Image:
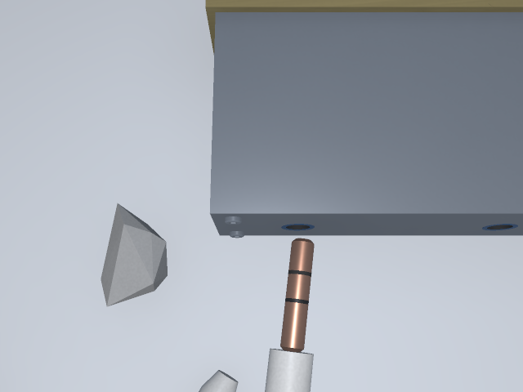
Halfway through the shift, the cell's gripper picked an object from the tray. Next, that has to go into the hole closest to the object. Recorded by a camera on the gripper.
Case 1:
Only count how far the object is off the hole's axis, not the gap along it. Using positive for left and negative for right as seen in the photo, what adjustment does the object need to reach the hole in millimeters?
+1.5 mm
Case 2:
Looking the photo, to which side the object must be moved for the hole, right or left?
Left
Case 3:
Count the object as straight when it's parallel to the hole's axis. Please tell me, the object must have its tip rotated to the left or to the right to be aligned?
To the left.
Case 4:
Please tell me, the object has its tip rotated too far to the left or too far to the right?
Too far to the right.
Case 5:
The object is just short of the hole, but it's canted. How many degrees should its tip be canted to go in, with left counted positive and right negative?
+7°
